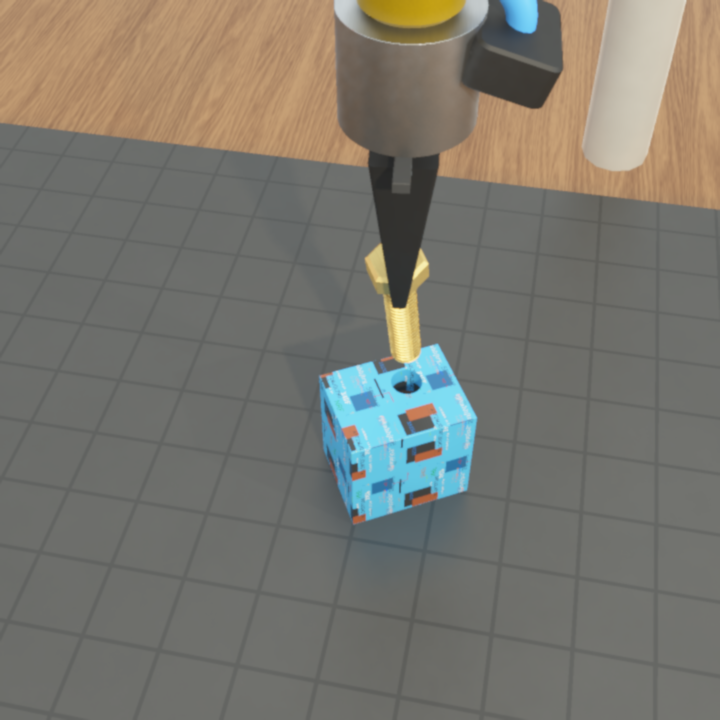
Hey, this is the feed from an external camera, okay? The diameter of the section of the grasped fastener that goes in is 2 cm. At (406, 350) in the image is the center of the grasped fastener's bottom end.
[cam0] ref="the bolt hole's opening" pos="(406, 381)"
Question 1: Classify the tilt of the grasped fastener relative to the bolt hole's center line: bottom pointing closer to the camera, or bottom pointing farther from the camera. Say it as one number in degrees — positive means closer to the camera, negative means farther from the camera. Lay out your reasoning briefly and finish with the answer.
Bottom at (406, 350)
30 mm back along its center line: (403, 324)
If it were straight, that would be at (407, 318)
The difference has a component of 5.5 px closer to the camera
At about 1.19 px/mm, that's 5.5 / 1.19 = 4.6 mm
Its top leans asin(4.6 / 30) = 9° that way, so its bottom points farther from the camera
=> -9
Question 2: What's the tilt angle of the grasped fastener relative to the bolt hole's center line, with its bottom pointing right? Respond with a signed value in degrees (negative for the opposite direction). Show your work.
Bottom at (406, 350)
30 mm back along its center line: (403, 324)
If it were straight, that would be at (407, 318)
The difference has a component of 3.9 px left
At about 1.63 px/mm, that's 3.9 / 1.63 = 2.4 mm
Its top leans asin(2.4 / 30) = 5° that way, so its bottom points right
=> 5
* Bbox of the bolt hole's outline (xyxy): [390, 369, 422, 394]
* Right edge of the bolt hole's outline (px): (422, 382)
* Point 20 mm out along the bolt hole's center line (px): (407, 362)
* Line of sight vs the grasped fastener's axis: 32 degrees
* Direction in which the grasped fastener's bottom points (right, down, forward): [0.10, 0.53, 0.84]
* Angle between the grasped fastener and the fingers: 10 degrees
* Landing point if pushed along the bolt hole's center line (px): (404, 381)
